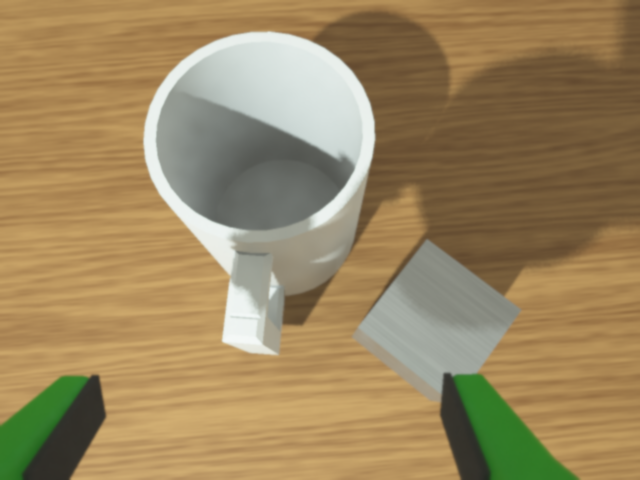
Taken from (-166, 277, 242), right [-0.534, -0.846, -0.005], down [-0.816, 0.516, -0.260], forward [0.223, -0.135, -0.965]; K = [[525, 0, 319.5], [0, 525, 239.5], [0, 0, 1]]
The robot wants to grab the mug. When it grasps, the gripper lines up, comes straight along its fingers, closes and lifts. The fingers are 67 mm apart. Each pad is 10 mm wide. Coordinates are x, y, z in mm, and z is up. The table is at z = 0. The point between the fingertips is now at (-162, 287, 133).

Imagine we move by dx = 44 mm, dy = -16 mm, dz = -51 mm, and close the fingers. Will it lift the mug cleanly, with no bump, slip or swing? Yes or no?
Yes

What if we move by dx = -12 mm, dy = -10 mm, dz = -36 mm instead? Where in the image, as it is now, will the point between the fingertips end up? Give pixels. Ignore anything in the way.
(341, 408)
